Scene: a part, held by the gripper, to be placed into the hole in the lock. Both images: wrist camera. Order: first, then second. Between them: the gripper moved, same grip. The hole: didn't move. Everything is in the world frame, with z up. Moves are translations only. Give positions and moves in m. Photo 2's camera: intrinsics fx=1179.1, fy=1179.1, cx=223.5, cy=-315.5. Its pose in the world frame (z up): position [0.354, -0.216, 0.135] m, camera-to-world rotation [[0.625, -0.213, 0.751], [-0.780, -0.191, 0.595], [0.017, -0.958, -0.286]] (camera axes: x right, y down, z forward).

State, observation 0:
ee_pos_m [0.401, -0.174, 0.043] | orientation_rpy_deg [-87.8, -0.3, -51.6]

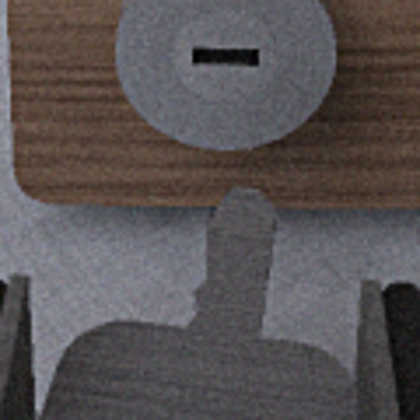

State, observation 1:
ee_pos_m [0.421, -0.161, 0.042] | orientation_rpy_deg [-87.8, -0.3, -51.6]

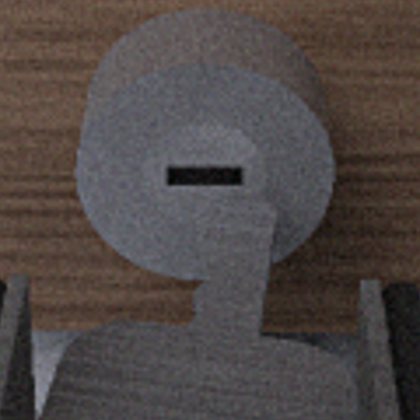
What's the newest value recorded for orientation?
[-87.8, -0.3, -51.6]

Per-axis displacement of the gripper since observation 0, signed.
[0.020, 0.013, -0.001]

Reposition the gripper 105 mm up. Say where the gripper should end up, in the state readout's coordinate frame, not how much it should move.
[0.421, -0.161, 0.147]

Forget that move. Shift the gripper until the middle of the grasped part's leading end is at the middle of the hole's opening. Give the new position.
[0.420, -0.156, 0.043]
